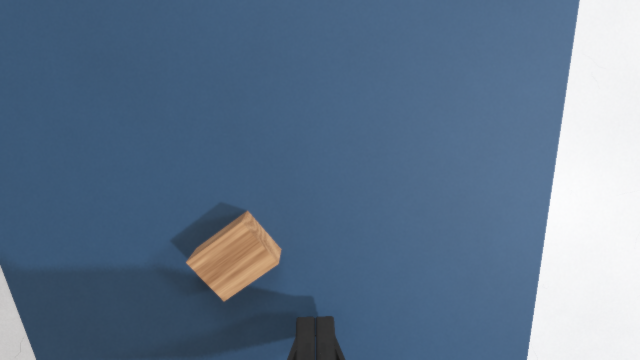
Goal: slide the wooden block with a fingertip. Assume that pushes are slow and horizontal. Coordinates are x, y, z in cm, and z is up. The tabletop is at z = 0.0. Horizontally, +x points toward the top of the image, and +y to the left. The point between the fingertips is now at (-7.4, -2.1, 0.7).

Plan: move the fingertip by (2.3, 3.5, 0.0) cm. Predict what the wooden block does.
It slides, and turns clockwise by about 35° (seen from above).

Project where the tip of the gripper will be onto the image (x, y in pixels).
(227, 285)

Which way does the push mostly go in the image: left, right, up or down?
left

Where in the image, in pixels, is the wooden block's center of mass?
(235, 255)

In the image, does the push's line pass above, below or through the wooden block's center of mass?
Below it
